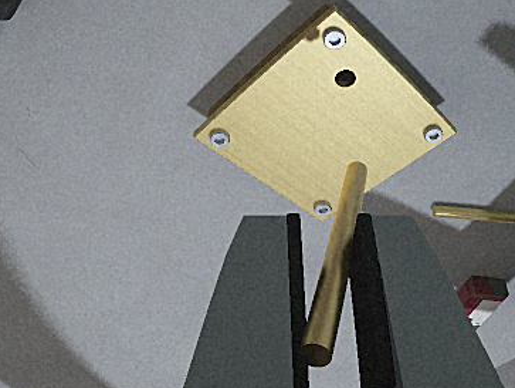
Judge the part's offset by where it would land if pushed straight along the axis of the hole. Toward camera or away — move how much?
0.9 mm away from the camera.
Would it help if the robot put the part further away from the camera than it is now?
Yes
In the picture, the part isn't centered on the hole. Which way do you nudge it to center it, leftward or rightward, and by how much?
Rightward, 1.7 mm
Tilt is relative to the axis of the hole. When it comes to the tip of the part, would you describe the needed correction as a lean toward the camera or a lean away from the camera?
Toward
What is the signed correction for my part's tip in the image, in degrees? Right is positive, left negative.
-10°
